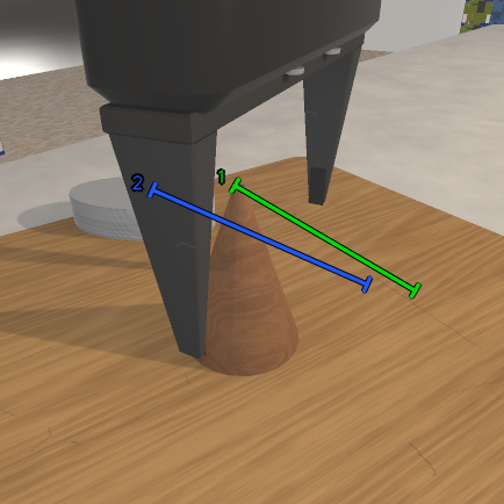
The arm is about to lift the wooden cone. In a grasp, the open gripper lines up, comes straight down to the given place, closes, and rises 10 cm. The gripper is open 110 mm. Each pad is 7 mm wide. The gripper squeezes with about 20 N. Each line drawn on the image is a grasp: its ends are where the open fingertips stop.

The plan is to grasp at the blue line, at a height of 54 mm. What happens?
It's held firmly, and lifts cleanly.
